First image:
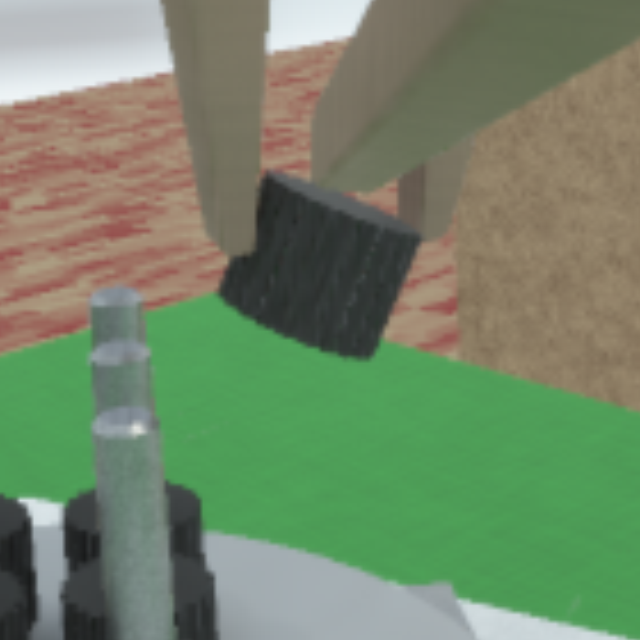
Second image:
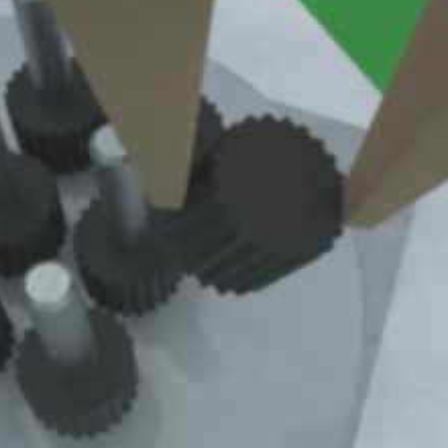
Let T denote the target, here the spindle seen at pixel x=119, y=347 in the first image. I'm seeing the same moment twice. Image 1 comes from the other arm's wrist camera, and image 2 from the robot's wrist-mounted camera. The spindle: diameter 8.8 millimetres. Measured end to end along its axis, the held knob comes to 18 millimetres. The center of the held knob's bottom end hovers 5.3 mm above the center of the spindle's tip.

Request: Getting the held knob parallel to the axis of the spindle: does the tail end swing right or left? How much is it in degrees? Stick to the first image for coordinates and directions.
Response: Left, 25°
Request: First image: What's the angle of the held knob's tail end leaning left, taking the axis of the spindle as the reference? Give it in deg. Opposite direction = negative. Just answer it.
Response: -25
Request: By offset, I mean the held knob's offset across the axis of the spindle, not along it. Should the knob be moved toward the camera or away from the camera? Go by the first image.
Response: away from the camera
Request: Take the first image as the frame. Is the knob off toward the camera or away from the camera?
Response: toward the camera
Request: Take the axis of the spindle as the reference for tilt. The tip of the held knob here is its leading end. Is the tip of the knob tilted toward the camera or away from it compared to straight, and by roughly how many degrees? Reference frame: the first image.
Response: Toward the camera, 5°
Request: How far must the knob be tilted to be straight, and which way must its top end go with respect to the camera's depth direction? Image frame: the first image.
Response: 5 degrees, top end toward the camera
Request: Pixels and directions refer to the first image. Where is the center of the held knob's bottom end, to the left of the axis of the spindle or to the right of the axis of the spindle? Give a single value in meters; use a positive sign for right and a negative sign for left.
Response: +0.025
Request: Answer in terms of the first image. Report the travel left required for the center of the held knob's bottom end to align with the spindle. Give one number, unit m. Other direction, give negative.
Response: +0.025
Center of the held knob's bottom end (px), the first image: (294, 324)
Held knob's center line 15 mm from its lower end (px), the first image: (336, 222)
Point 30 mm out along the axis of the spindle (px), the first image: (104, 142)
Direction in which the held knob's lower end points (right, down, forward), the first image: [-0.36, 0.92, 0.12]
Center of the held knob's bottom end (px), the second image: (226, 226)
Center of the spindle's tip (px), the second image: (115, 140)
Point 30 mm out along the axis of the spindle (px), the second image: (99, 27)
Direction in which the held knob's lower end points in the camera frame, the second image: [-0.51, 0.34, 0.79]
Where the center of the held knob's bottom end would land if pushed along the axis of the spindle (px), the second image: (225, 241)
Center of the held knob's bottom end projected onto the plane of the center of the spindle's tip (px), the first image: (296, 361)
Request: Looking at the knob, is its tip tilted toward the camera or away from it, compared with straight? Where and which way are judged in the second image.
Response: away
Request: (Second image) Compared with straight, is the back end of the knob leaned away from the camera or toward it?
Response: Toward the camera
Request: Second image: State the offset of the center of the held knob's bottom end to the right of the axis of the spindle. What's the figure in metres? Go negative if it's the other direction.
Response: +0.018
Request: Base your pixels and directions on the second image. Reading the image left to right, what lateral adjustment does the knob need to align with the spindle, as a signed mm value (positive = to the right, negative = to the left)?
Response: -18 mm
